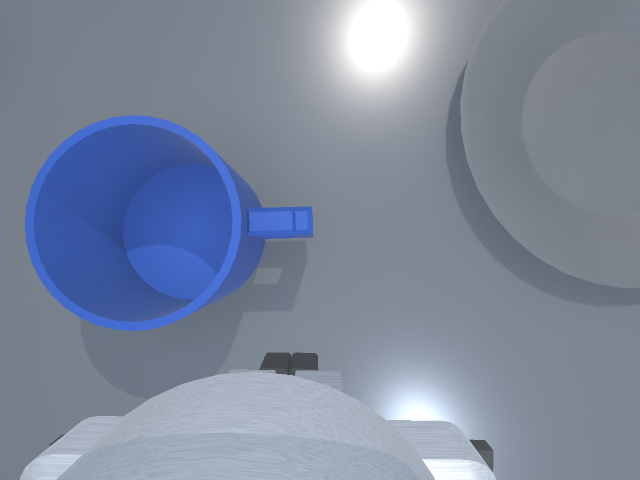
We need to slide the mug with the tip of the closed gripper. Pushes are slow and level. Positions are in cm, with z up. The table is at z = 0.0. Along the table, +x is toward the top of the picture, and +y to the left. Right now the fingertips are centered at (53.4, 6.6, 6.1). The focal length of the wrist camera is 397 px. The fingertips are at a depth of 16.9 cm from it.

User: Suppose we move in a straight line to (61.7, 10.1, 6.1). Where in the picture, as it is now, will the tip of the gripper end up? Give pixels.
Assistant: (209, 177)

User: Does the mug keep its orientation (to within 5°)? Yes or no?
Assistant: No
